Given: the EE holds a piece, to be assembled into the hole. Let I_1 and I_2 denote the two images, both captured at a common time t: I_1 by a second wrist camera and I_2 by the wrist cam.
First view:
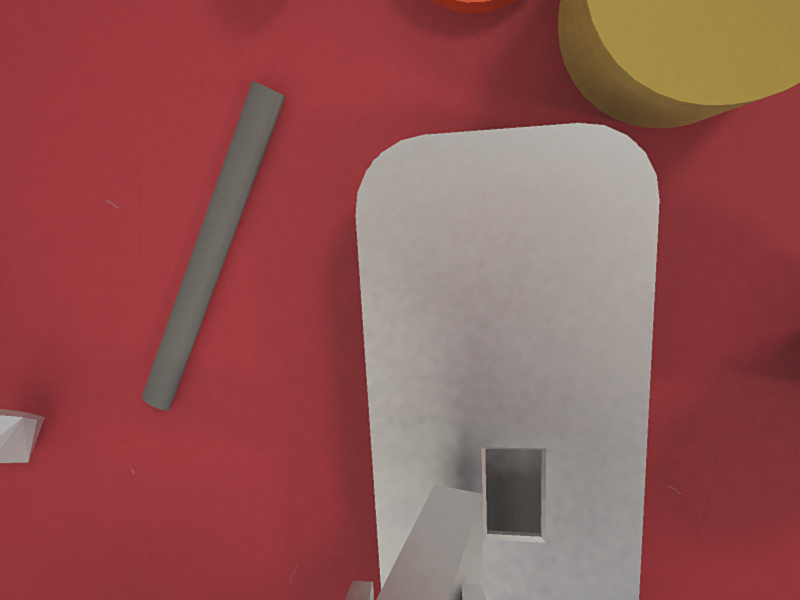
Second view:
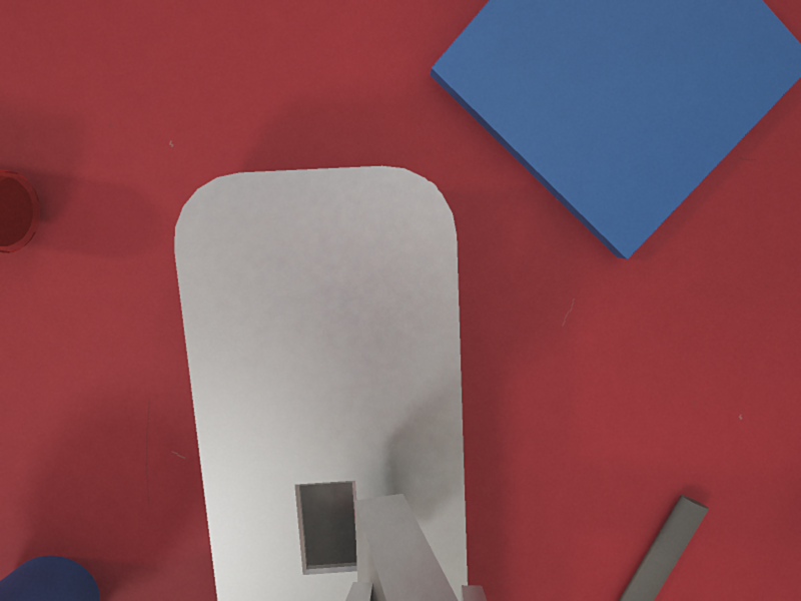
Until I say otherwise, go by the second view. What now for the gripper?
Tilt the piece's tail end 11.4 degrees to the left and 3.9 degrees away from the viewer, pivoting on its leading end. Turn it 2.0 degrees anticlockwise, as seen from its tail end. Move the piece 10 mm to the left and 4 mm away from the viewer. Then push it straight in.
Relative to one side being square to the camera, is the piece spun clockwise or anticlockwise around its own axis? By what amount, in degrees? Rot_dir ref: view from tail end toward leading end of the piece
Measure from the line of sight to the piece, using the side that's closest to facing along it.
clockwise, 16.7 degrees
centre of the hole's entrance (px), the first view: [513, 495]
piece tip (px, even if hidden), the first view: [459, 525]
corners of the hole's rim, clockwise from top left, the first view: [485, 450], [542, 452], [541, 539], [486, 536]
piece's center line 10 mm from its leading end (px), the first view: [446, 562]
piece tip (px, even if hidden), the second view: [379, 536]
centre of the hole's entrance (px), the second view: [328, 528]
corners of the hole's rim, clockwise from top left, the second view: [298, 487], [352, 483], [358, 568], [306, 571]
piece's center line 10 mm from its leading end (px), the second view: [390, 568]
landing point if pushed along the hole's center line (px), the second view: [379, 514]
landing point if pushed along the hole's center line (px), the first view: [460, 503]
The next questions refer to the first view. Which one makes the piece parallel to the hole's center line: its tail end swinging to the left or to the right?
right
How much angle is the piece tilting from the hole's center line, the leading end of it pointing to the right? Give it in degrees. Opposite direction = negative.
+11.8
